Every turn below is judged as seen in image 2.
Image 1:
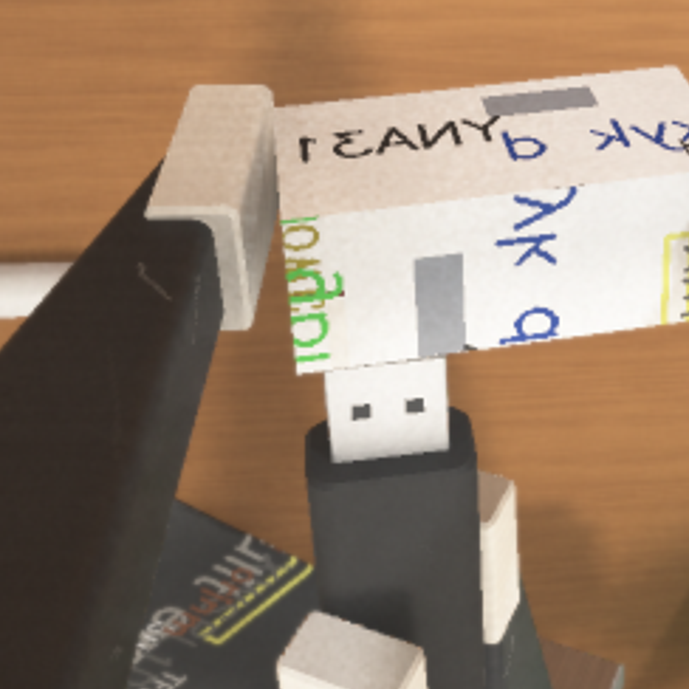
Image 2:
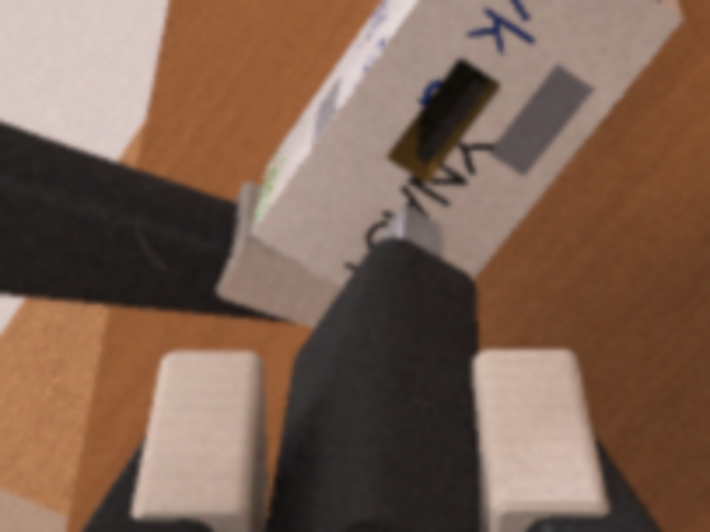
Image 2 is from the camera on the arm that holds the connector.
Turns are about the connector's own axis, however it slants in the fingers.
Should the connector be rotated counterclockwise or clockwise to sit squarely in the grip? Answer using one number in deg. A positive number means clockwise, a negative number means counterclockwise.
-32

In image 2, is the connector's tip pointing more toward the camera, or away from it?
Away

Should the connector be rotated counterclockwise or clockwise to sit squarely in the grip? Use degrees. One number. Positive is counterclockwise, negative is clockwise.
+32

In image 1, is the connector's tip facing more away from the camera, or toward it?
Toward
